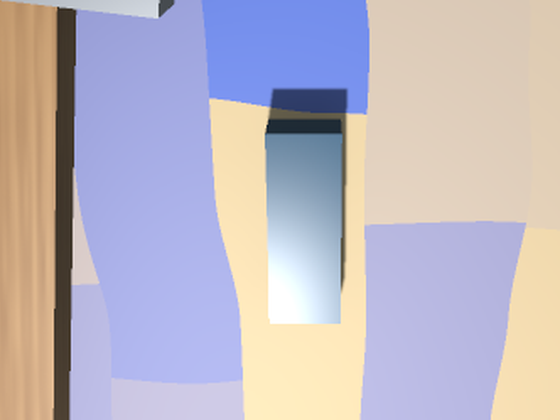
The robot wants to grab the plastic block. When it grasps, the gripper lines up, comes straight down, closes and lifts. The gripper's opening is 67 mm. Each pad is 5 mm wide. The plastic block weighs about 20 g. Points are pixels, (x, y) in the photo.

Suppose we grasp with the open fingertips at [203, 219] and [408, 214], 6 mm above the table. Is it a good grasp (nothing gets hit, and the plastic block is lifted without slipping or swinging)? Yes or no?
Yes
